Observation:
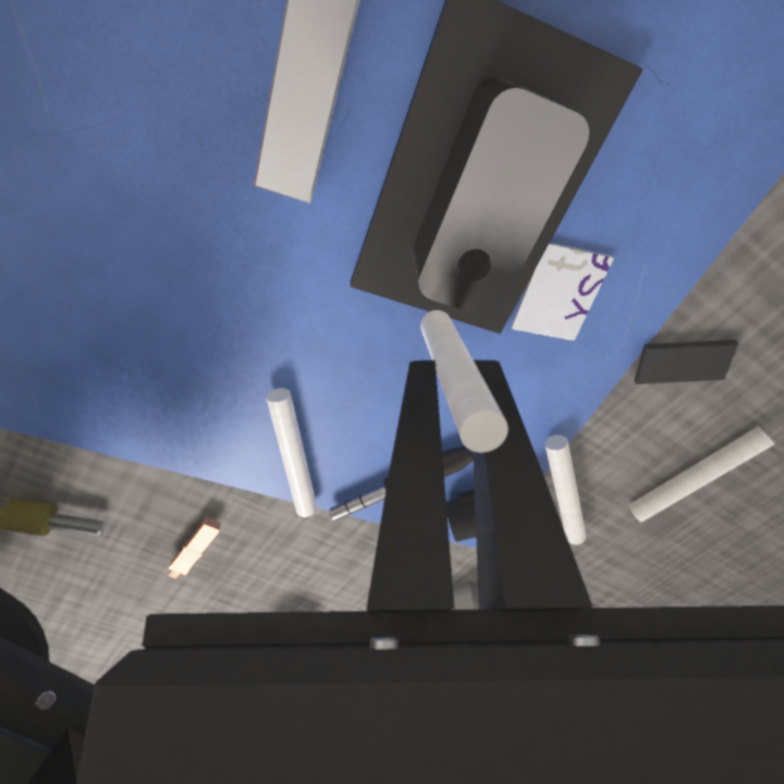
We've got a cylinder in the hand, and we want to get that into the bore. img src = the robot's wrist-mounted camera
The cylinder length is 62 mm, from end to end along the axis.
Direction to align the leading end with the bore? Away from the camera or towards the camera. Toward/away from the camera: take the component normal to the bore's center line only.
towards

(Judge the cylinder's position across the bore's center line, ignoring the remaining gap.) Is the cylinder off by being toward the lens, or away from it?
Away from the lens, 13.7 mm.

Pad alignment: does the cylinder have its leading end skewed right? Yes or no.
no

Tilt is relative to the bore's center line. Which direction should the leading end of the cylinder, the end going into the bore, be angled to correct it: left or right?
right

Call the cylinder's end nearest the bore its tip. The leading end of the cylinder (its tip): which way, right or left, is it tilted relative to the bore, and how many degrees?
Left, 5°

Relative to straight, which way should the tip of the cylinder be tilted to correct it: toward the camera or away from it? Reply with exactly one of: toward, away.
toward

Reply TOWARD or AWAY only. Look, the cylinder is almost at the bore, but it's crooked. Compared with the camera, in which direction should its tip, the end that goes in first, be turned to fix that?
TOWARD

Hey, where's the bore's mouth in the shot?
[474, 265]

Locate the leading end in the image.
[436, 325]

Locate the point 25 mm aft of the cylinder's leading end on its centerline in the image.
[450, 357]

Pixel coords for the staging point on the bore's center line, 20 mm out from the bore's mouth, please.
[487, 297]

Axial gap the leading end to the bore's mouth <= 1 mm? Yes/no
yes

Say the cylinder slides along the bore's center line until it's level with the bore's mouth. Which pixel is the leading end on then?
[435, 323]

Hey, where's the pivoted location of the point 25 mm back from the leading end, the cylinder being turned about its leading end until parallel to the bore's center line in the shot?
[446, 372]
